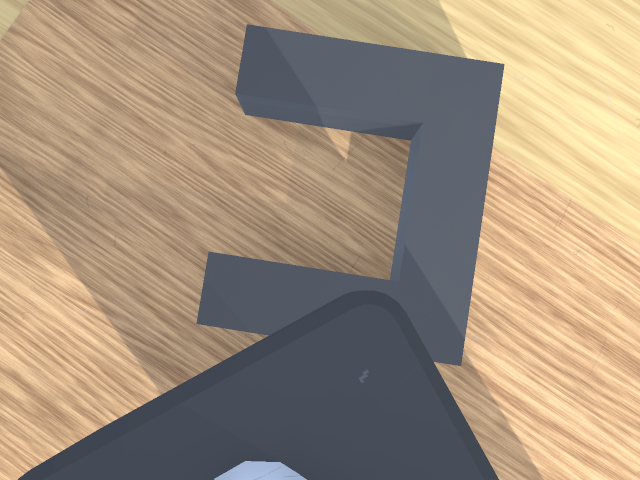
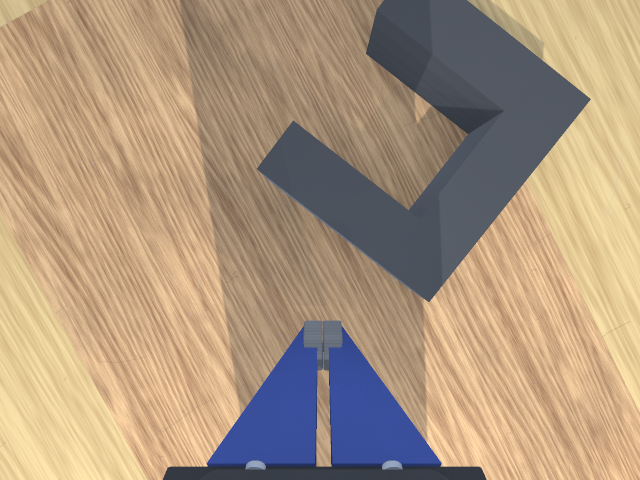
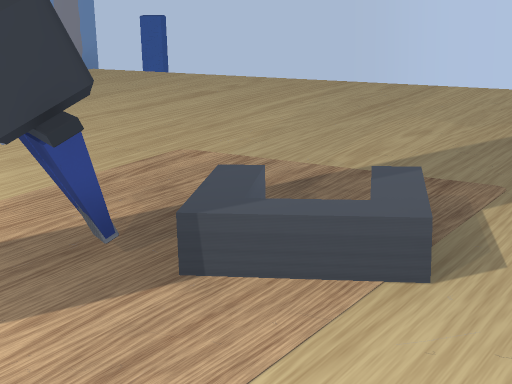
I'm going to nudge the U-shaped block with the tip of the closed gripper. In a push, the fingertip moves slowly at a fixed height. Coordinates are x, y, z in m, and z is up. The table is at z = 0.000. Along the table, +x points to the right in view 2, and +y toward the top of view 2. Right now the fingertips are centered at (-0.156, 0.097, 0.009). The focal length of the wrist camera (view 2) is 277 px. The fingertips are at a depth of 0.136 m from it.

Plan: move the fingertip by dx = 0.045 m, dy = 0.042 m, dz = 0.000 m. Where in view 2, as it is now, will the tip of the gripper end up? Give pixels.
(415, 240)

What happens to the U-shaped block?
It slides, and turns counterclockwise by about 15° (seen from above).

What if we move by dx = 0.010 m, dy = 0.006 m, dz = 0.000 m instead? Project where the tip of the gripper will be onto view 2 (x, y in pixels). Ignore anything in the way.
(342, 312)
